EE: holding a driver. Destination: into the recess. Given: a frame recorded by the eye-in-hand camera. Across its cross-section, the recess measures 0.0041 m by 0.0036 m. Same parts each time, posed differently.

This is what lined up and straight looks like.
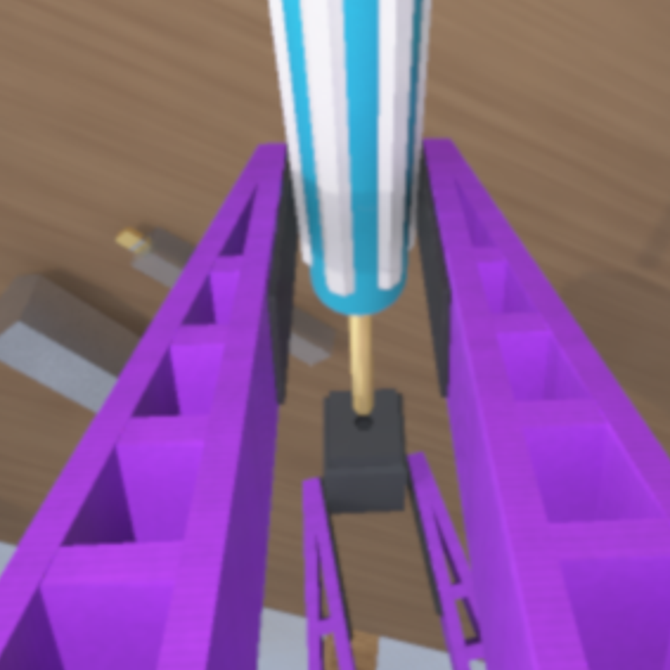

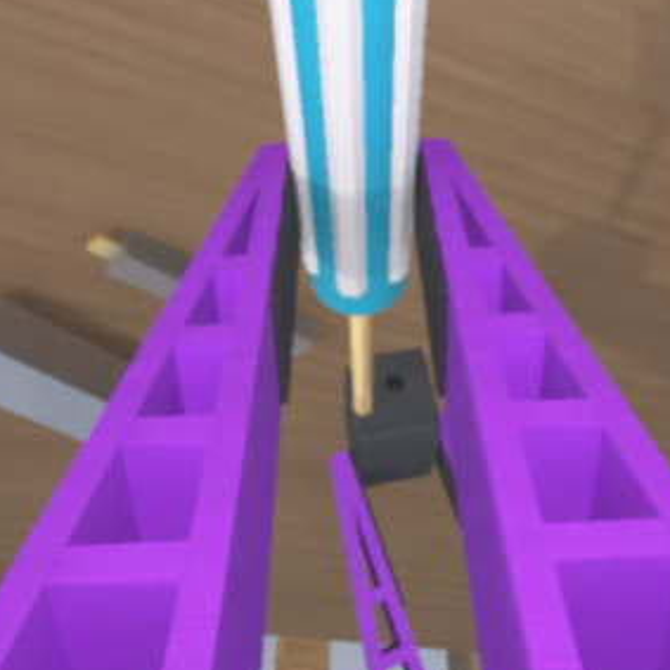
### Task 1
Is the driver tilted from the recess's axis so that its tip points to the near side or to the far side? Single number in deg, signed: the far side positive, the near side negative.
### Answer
1

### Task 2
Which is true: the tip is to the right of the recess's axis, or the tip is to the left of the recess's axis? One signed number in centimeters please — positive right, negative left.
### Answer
-0.6

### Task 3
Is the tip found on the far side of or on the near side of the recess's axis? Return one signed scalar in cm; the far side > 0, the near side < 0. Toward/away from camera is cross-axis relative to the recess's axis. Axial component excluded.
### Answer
-0.6

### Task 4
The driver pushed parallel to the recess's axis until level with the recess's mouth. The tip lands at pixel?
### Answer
(363, 410)

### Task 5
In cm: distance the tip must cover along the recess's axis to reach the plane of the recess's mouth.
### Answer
0.2 cm

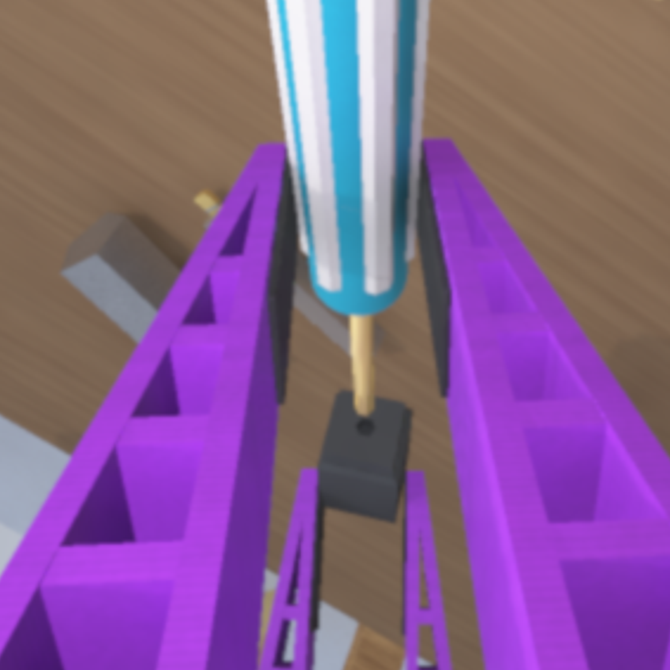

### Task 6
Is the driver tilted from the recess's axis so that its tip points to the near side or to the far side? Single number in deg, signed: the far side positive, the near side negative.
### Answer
0

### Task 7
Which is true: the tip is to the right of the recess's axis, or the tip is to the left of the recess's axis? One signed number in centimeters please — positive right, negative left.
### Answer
0.0

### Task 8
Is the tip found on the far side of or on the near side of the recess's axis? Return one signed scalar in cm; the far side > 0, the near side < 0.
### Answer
0.0

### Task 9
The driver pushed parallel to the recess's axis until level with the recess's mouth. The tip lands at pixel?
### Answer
(365, 427)

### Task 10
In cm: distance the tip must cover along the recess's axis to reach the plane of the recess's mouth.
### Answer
1.1 cm

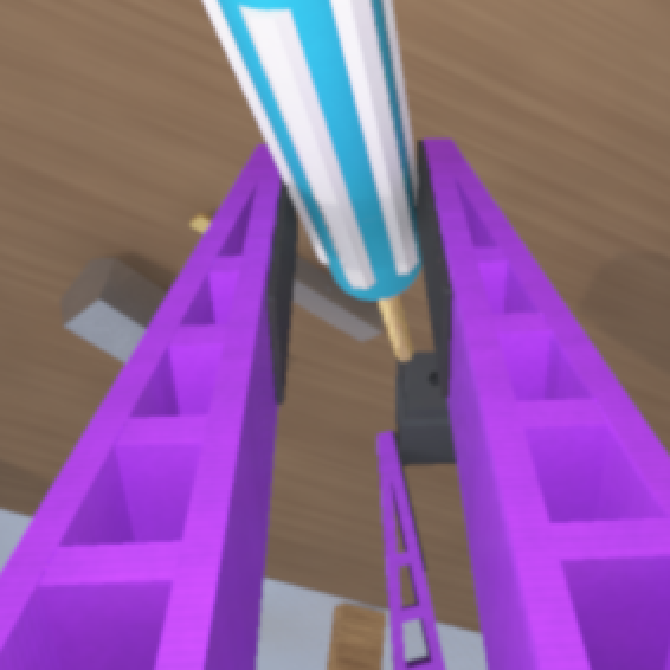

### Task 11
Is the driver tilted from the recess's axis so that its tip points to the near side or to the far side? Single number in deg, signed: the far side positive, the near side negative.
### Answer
9

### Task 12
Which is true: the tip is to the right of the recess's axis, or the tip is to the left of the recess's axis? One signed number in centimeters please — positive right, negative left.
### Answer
-0.7

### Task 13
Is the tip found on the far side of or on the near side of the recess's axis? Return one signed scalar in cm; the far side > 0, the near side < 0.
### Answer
-0.6

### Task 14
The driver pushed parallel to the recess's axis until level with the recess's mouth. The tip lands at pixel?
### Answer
(401, 401)

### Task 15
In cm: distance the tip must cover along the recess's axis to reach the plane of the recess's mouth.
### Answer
2.5 cm

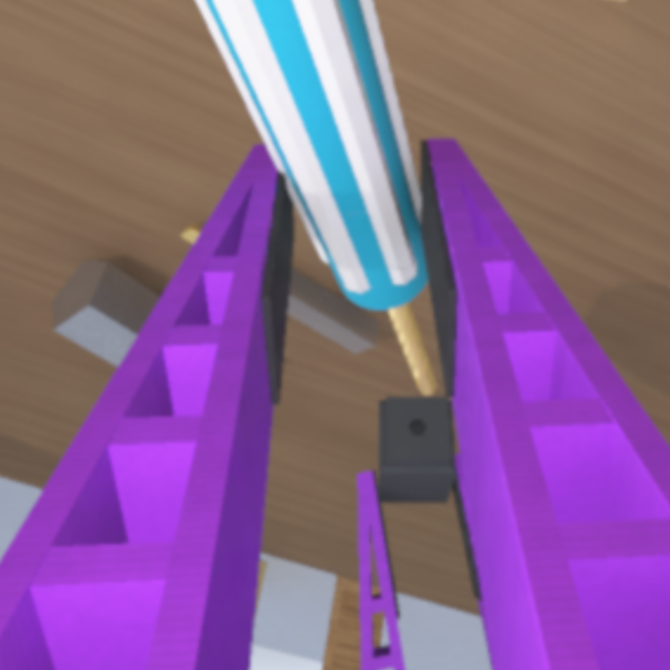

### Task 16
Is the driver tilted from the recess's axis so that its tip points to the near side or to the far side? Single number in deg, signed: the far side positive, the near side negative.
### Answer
2

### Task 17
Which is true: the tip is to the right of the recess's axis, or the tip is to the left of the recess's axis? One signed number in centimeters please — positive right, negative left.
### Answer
0.1

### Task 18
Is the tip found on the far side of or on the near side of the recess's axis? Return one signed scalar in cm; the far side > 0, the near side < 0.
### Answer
0.0

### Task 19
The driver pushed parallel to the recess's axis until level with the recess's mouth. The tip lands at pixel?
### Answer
(422, 429)

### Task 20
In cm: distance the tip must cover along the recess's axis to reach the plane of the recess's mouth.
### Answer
2.7 cm

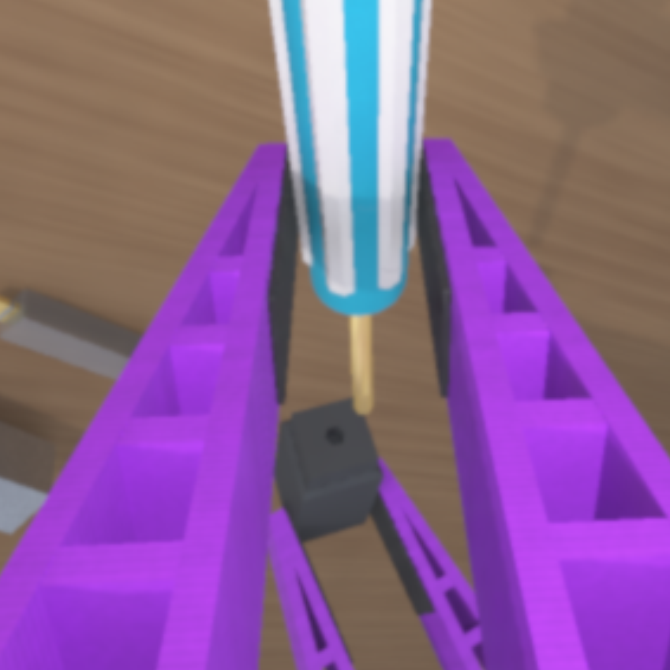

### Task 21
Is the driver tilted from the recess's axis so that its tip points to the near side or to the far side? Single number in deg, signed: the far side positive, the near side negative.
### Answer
6

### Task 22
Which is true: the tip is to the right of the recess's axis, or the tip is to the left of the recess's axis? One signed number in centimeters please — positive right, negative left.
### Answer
0.4

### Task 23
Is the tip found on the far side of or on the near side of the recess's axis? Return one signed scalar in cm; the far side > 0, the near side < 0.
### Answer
0.4

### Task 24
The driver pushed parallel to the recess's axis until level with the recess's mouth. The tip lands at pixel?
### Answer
(358, 423)

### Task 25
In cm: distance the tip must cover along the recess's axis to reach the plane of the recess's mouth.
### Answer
0.7 cm

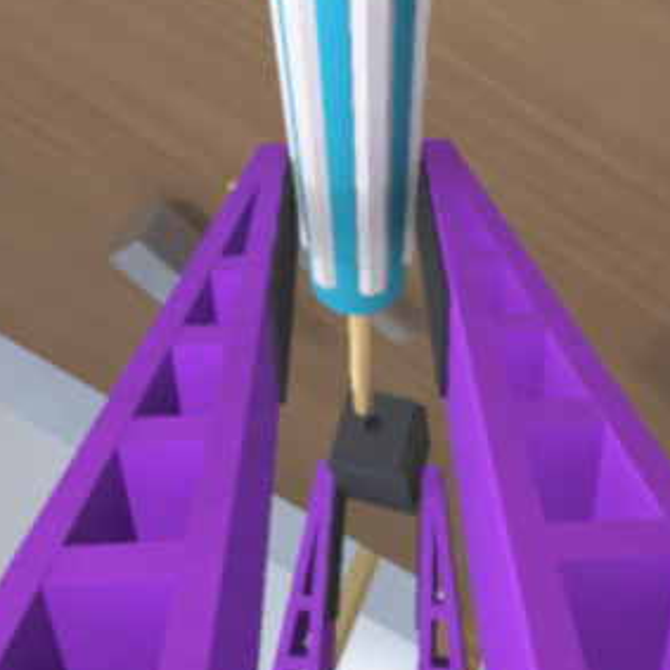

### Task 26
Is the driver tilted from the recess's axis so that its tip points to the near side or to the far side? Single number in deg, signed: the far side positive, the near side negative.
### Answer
-1

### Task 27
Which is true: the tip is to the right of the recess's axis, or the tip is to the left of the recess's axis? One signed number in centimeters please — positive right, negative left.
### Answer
-0.1

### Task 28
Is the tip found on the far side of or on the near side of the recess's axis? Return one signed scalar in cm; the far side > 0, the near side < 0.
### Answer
0.1

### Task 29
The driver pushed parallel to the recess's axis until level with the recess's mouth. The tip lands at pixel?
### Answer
(368, 423)

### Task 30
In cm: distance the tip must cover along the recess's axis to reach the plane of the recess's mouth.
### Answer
1.0 cm
